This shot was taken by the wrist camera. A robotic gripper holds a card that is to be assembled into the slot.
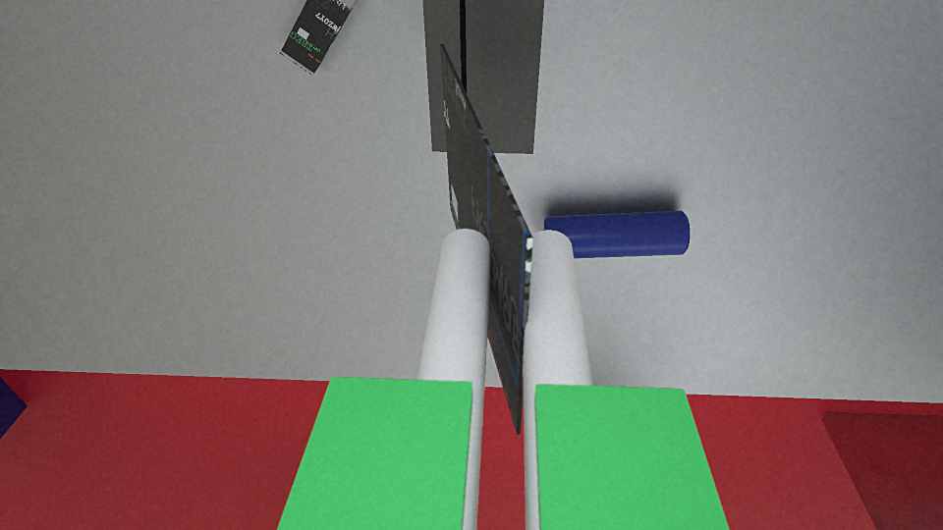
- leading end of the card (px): (447, 135)
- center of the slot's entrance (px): (463, 71)
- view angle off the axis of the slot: 21°
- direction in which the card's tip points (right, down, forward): [-0.20, -0.64, 0.74]
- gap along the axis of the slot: 58.0 mm
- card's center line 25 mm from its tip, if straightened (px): (437, 178)
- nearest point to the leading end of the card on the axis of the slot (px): (449, 142)
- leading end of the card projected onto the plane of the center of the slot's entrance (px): (461, 65)
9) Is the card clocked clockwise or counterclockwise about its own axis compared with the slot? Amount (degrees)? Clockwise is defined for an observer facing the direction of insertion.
1° counterclockwise
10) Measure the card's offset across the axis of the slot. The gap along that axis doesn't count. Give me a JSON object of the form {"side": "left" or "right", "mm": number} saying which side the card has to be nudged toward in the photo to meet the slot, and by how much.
{"side": "right", "mm": 1.1}
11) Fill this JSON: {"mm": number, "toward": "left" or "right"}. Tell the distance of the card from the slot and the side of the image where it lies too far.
{"mm": 1.1, "toward": "left"}
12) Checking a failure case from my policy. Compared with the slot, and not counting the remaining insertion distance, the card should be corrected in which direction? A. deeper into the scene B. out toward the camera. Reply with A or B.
A
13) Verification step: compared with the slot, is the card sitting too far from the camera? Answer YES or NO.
NO
